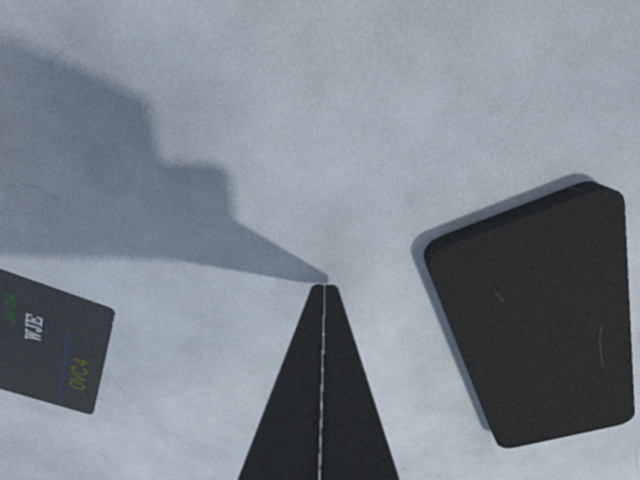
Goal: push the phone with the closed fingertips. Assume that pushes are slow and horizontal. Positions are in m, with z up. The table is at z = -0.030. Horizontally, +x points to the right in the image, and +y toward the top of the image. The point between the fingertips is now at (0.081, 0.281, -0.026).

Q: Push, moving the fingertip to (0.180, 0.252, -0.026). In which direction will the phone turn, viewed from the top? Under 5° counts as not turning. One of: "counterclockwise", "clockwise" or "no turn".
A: clockwise
